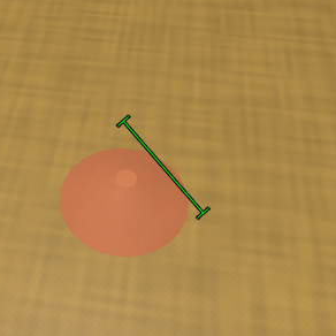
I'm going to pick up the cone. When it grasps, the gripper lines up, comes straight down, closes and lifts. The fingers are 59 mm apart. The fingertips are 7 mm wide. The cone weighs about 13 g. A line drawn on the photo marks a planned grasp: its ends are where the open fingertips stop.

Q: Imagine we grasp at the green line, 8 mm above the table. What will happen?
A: The fingers miss it, and close on air.
